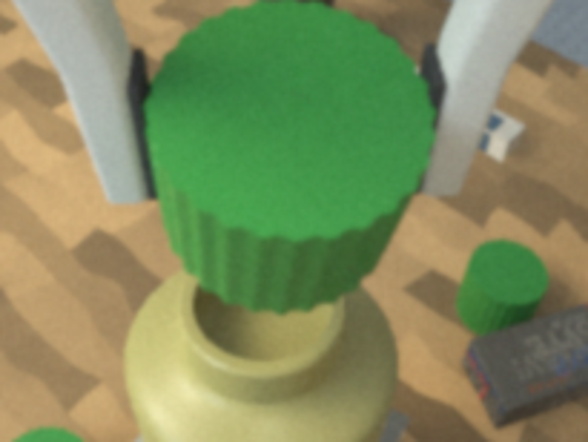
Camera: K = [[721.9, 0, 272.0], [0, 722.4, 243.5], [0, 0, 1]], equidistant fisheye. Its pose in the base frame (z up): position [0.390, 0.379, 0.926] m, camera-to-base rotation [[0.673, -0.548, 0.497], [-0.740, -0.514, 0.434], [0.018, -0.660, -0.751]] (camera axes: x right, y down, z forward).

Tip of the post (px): (262, 301)
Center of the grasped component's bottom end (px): (278, 203)
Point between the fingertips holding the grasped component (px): (284, 176)
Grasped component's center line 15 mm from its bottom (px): (284, 160)
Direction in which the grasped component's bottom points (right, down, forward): [-0.06, 0.40, 0.91]
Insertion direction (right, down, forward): [-0.02, 0.66, 0.75]
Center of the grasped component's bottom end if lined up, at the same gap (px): (263, 215)
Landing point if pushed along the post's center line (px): (275, 290)
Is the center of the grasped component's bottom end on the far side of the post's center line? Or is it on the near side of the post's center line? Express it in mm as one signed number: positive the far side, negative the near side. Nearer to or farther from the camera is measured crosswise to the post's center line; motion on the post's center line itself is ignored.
2.8
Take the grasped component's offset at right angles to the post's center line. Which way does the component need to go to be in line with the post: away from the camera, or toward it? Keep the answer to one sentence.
It needs to go toward the camera.
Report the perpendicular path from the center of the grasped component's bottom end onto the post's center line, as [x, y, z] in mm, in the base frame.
[-3.8, 0.0, 0.0]
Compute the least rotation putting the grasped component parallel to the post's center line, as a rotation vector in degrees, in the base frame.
[-14, 11, 0]
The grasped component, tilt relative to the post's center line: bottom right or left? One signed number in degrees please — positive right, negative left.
-3
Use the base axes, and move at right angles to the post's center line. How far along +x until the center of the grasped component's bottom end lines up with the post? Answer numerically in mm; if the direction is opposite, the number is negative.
-3.8
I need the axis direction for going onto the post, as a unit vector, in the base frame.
[0.00, 0.00, -1.00]
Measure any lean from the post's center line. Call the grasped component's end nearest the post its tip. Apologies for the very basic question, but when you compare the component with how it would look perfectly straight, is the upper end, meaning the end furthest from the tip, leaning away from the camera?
No
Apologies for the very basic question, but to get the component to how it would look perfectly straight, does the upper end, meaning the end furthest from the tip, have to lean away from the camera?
Yes
